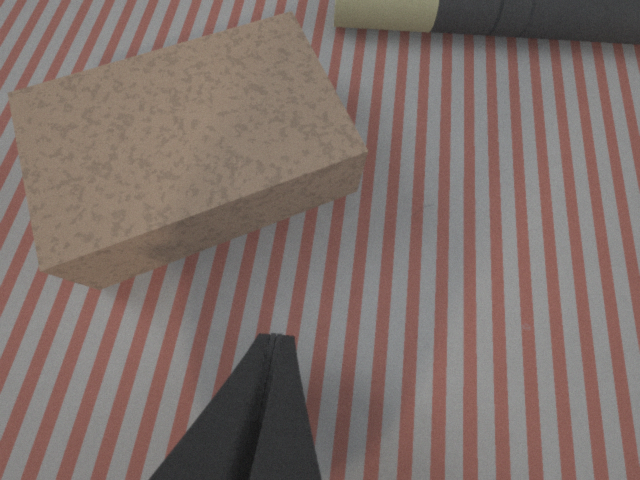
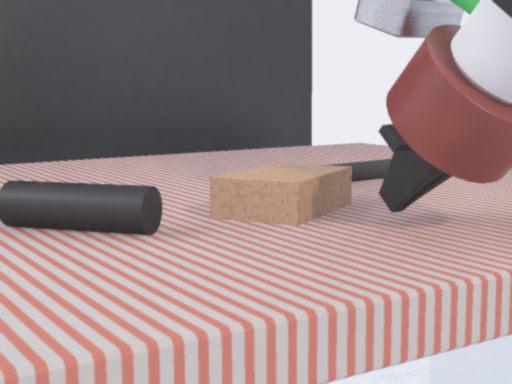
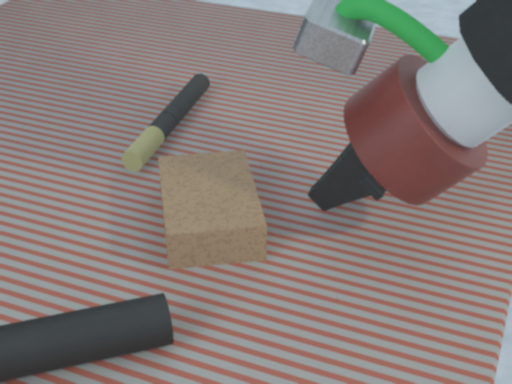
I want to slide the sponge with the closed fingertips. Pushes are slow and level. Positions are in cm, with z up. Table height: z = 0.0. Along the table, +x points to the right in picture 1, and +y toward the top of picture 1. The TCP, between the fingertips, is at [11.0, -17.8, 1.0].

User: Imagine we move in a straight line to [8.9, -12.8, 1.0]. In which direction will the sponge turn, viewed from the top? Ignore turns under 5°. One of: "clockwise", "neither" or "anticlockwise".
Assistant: neither
